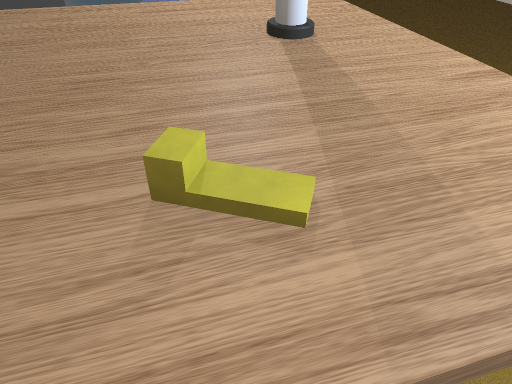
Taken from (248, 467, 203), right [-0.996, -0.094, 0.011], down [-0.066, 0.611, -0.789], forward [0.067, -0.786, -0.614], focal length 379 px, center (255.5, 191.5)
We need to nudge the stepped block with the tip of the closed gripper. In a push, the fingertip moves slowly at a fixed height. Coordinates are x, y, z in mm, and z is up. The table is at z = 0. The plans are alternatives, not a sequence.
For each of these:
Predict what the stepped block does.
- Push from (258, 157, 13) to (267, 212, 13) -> It slides, and turns clockwise by about 20° (seen from above).
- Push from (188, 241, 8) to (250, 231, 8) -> It slides along with almost no turn.
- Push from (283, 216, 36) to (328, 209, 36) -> It slides along with almost no turn.
